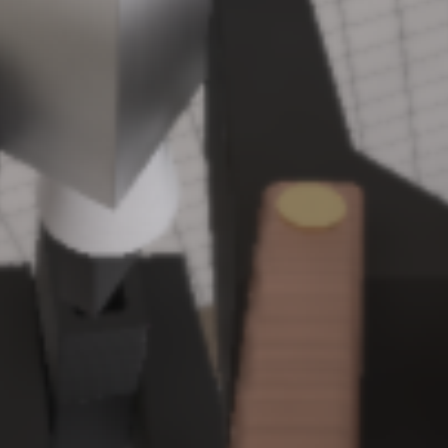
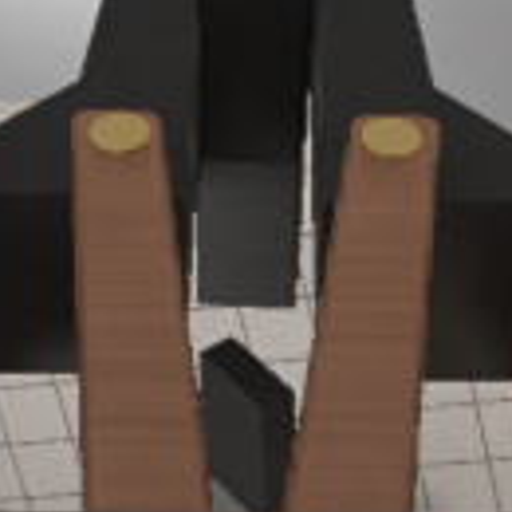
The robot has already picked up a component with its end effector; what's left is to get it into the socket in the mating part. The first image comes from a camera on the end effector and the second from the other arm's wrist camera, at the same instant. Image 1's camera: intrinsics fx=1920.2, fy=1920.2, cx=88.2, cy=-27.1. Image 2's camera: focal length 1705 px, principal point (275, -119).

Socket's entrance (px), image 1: (92, 262)
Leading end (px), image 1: (105, 269)
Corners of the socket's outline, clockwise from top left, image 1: (58, 216), (109, 210), (127, 310), (75, 317)
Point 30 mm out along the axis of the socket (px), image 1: (107, 109)
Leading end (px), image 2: (245, 369)
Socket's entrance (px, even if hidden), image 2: (251, 255)
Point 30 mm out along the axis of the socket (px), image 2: (245, 487)
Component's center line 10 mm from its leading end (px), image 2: (248, 447)
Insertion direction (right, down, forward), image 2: [0.03, -0.91, -0.41]
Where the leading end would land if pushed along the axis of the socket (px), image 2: (247, 292)
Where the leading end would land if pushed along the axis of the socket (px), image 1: (100, 311)

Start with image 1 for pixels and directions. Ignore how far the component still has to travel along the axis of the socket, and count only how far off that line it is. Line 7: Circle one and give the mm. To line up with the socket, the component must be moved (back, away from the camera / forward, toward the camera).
Back, away from the camera, 5.7 mm

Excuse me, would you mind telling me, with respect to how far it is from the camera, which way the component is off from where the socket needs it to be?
Too near the camera

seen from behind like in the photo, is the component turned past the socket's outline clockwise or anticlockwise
clockwise

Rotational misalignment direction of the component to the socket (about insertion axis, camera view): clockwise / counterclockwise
clockwise

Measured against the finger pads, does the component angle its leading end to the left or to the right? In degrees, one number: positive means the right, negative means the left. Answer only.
0

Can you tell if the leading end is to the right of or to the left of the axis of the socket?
Right

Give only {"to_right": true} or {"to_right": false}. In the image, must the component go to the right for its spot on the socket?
{"to_right": false}

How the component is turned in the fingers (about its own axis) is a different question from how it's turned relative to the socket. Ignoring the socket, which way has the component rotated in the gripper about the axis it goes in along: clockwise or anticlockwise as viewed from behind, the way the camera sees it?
clockwise

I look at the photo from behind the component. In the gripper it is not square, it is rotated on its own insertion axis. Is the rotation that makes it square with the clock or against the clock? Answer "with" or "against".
against

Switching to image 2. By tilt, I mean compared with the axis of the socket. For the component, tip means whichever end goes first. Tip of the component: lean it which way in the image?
Right

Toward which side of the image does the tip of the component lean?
Left
